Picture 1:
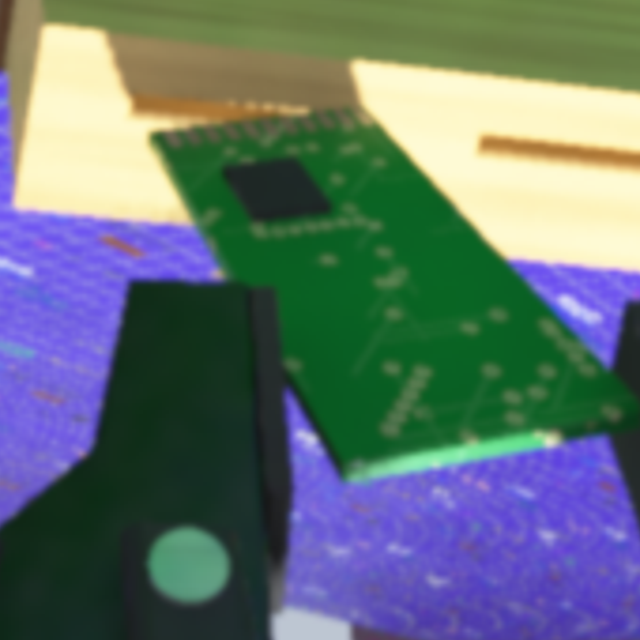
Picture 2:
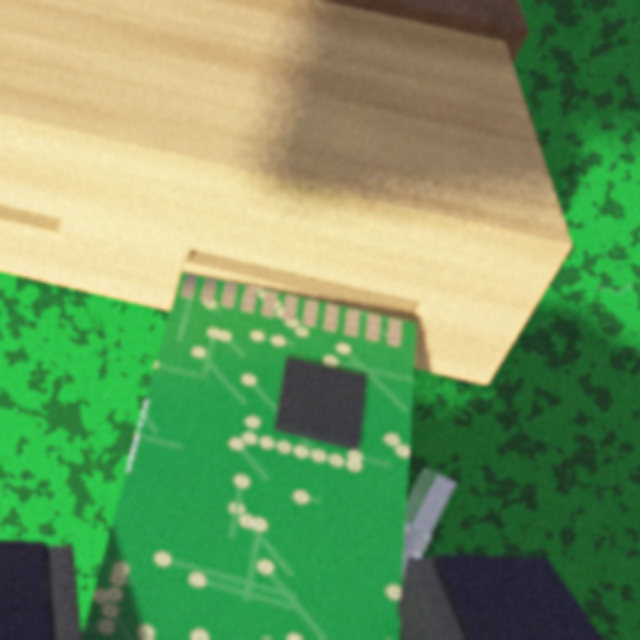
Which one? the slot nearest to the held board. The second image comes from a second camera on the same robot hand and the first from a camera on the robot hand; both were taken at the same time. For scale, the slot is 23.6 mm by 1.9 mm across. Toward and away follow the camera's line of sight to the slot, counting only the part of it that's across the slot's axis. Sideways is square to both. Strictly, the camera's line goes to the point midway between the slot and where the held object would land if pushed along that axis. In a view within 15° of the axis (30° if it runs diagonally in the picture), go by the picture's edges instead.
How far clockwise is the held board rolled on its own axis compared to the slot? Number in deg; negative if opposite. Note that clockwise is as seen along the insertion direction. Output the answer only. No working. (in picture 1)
-9

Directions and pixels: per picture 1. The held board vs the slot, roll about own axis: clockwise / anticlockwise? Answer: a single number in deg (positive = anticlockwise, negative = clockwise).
9
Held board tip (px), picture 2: (294, 300)
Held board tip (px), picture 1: (257, 123)
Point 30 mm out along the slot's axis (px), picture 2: (324, 532)
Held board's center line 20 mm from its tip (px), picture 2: (270, 448)
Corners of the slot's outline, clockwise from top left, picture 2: (192, 253), (421, 306), (414, 319), (186, 266)

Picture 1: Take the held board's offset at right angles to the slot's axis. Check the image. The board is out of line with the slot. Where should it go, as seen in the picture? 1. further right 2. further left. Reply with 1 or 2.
2

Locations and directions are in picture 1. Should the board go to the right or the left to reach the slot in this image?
The left
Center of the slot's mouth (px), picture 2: (303, 286)
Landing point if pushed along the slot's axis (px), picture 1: (253, 114)
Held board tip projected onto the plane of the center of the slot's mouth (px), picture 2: (293, 287)
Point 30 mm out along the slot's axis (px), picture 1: (313, 287)
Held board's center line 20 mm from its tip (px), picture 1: (337, 230)

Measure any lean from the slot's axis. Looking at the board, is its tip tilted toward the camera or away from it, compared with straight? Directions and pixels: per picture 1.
toward

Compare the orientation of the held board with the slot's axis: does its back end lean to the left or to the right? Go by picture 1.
Right

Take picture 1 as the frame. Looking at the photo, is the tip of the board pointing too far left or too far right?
It's pointing too far left.
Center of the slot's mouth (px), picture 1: (244, 117)

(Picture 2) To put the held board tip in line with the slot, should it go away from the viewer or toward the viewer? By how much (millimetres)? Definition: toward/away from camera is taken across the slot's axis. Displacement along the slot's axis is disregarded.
0 mm
